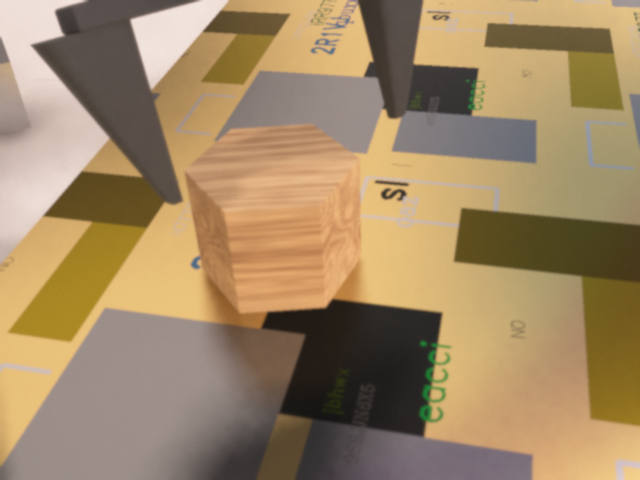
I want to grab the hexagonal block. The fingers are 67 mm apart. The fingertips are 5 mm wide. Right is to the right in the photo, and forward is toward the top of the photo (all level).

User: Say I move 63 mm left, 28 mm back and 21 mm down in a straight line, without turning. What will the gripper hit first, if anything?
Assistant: The hexagonal block
